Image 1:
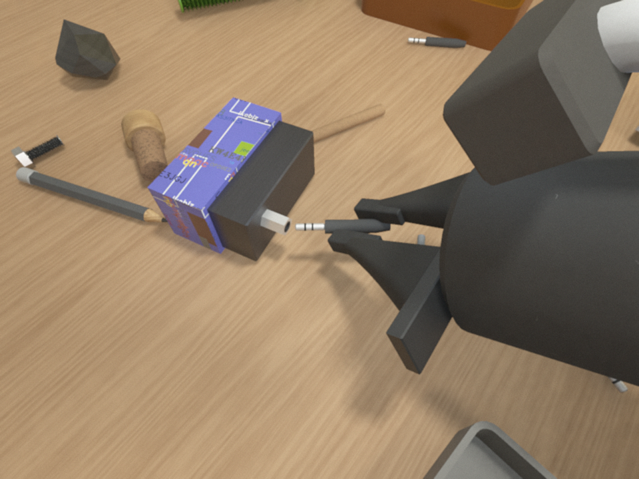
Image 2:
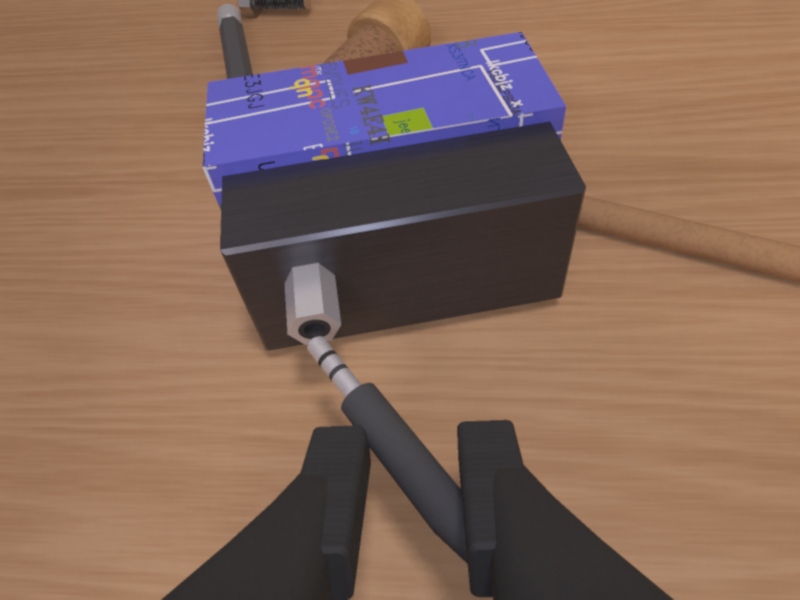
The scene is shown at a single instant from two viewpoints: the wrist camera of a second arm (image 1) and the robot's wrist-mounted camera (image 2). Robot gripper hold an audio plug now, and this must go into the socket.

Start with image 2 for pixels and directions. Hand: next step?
Swing the audio plug's back end 26° left and 4° away from the camera, pivoting on its leading end. Move the audio plug 2.4 mm away from the camera. Then guide it straight in.

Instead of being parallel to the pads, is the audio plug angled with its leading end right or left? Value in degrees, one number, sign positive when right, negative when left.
-36
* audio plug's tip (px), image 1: [295, 227]
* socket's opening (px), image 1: [287, 226]
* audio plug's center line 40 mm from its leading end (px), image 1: [379, 226]
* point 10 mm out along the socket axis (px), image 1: [305, 234]
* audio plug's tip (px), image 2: [314, 342]
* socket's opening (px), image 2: [314, 329]
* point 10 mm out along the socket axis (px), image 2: [318, 375]
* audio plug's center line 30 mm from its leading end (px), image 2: [418, 473]
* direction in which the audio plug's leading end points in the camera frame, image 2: [-0.59, -0.61, 0.54]
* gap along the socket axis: 4.6 mm
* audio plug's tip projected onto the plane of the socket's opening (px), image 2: [312, 321]
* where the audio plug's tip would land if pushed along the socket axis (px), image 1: [286, 223]

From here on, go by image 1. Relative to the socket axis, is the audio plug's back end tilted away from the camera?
yes

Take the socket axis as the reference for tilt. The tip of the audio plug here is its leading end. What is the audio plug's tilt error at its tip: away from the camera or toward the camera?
The tip is off by 14° toward the camera.
